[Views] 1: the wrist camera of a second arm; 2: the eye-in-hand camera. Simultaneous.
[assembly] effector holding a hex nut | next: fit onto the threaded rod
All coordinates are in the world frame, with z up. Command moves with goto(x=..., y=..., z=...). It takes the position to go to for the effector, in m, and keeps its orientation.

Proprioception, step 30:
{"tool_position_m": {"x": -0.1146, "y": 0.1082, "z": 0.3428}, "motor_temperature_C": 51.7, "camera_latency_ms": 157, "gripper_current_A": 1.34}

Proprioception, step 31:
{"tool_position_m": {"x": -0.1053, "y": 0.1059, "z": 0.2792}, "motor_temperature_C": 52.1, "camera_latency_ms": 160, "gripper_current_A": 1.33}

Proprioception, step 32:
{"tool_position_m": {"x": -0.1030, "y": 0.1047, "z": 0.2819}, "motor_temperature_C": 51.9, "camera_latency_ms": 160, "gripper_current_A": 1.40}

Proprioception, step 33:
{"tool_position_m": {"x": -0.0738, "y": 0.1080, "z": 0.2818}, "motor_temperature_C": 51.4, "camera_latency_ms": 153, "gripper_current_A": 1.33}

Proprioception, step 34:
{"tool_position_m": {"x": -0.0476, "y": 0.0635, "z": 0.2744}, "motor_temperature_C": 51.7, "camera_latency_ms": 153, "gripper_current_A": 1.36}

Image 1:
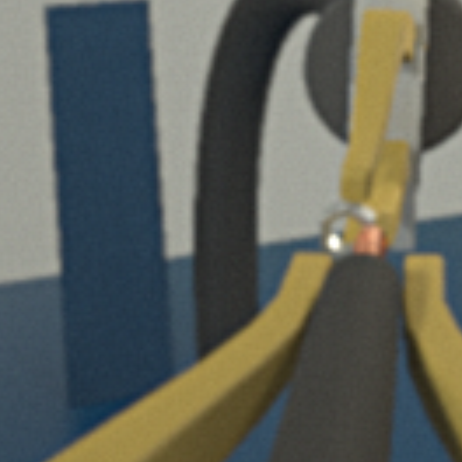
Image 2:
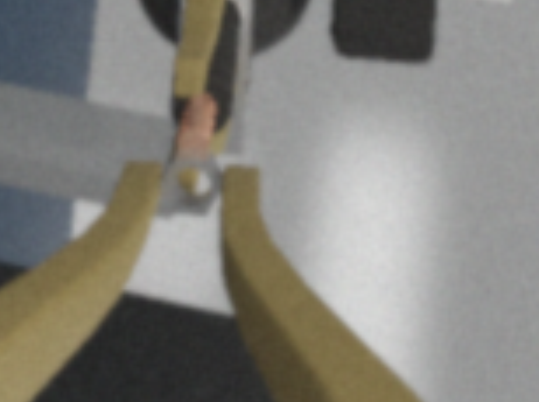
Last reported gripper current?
1.36 A

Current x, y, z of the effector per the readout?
{"x": -0.0476, "y": 0.0635, "z": 0.2744}
